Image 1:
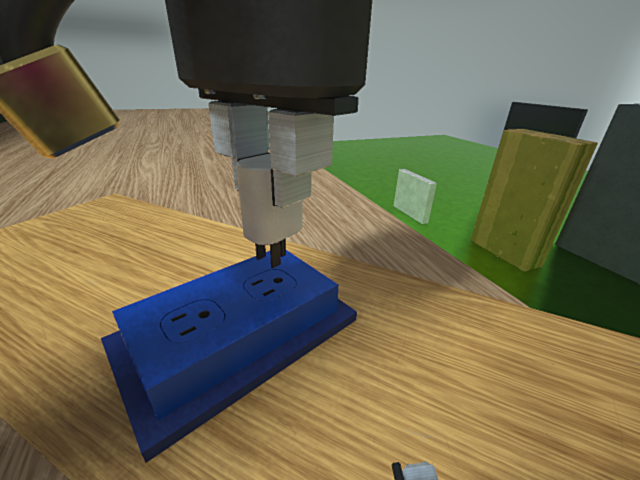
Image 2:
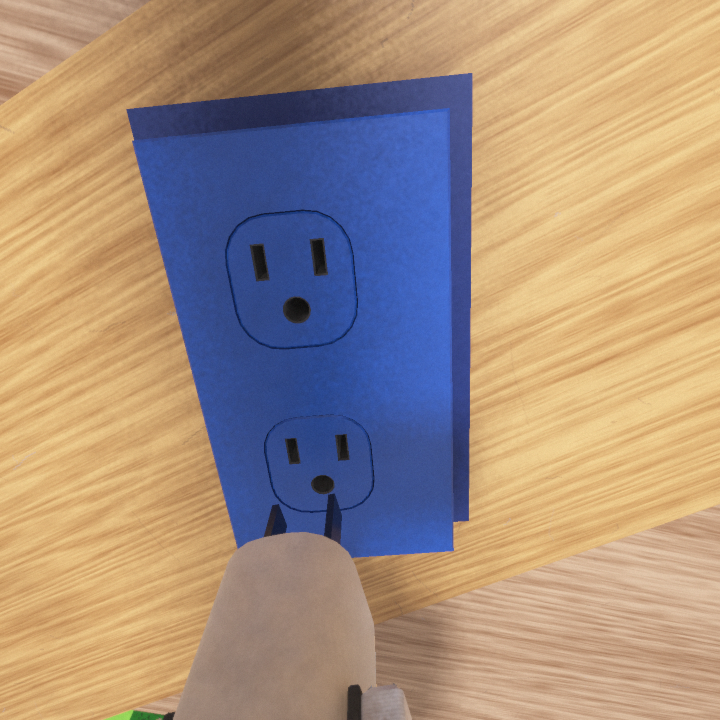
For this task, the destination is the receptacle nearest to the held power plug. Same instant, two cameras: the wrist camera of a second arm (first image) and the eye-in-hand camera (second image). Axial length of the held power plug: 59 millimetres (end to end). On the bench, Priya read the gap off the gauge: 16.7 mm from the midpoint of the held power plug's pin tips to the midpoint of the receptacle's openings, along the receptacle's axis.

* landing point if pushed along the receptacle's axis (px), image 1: (276, 281)
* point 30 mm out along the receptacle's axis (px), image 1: (267, 241)
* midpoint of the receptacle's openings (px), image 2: (320, 466)
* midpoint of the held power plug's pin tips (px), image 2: (313, 526)
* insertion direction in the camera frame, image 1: [-0.03, 0.88, 0.48]
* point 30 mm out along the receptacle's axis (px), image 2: (306, 560)
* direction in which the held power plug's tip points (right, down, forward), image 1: [-0.03, 0.88, 0.48]
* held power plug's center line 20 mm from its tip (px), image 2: (302, 608)
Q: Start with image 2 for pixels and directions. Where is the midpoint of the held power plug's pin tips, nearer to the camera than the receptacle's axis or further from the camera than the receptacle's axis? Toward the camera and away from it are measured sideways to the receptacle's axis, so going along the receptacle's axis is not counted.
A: further
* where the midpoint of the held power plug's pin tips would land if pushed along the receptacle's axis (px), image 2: (320, 479)
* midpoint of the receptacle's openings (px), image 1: (270, 283)
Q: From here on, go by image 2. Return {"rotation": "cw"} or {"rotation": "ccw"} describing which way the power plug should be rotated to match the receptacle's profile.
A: {"rotation": "cw"}
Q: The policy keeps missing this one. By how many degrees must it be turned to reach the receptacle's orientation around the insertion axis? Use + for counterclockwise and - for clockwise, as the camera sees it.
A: -8°
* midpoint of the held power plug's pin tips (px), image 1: (275, 258)
